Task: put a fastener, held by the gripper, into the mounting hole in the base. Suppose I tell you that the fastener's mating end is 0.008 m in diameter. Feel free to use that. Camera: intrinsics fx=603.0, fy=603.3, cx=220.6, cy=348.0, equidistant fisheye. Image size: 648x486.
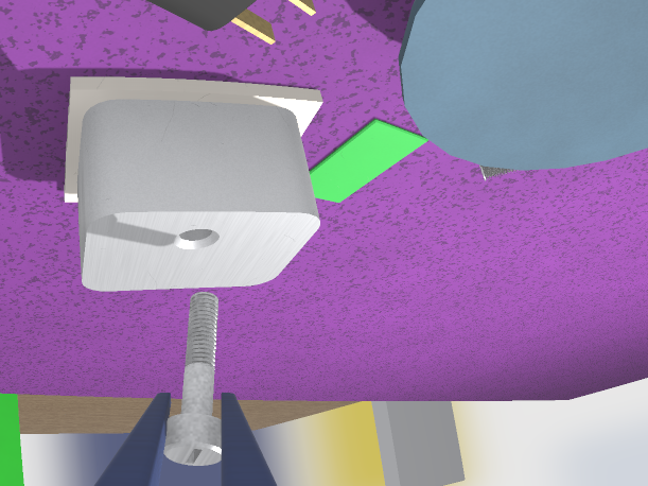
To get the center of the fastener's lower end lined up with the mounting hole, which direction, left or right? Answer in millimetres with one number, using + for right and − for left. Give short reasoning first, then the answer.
Tip at [204, 299], mounting hole at [196, 239]
Gap along the axis ≈ 16.9 mm
Pushed straight in, it lands at [197, 244]
Its miss has a component of 0.3 px right
Scale that way ≈ 3.53 px/mm
Offset = 0.3 / 3.53 = 0.1 mm
So: -0.1
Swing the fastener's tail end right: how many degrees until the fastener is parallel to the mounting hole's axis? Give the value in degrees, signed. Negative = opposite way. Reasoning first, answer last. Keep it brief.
Tip at [204, 299]
30 mm back along its center line: [197, 397]
If it were straight, that would be at [218, 406]
The difference has a component of 19.2 px left
At about 3.88 px/mm, that's 19.2 / 3.88 = 4.9 mm
Its tail end leans asin(4.9 / 30) = 9° that way, so its tip points right
So: 9
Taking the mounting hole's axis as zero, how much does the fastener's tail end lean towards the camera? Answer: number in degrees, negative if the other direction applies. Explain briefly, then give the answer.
If it were straight, the fastener would be seen about 71° from end-on
It's seen about 55° from end-on
Its tail end leans 71 - 55 = 16° closer to the camera, so its tip points farther from the camera
So: 16
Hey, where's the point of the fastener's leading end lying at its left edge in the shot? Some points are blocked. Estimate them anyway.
[190, 299]
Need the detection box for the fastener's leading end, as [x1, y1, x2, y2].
[190, 291, 218, 307]
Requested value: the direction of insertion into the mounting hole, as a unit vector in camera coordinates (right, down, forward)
[-0.13, -0.96, 0.25]
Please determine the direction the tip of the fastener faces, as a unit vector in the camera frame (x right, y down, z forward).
[0.04, -0.86, 0.50]
